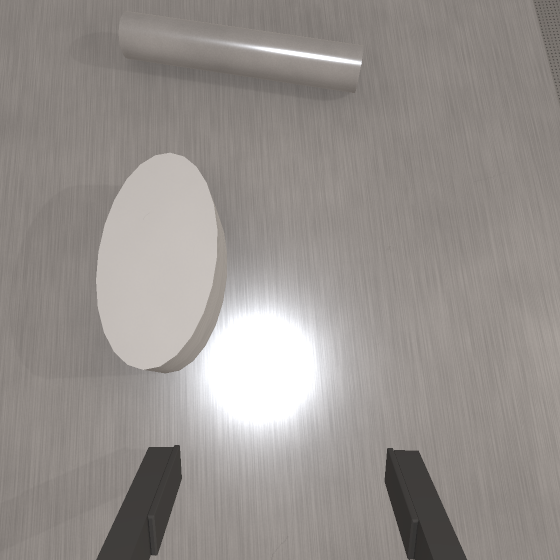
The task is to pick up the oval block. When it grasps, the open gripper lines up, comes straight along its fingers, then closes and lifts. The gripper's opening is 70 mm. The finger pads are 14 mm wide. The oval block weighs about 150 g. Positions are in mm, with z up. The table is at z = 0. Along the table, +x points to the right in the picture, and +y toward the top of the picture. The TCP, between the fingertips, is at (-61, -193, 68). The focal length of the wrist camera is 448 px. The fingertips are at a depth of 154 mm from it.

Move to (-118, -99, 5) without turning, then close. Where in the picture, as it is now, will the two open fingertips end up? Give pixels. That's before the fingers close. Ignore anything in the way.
(109, 255) and (241, 256)

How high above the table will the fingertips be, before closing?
5 mm

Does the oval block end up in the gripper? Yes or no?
Yes

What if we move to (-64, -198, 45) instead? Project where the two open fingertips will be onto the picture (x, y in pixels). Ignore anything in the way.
(185, 466) and (365, 468)

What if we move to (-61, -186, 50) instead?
(192, 435) and (374, 438)

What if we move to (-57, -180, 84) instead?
(183, 426) and (406, 429)

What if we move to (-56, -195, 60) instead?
(200, 465) and (395, 468)
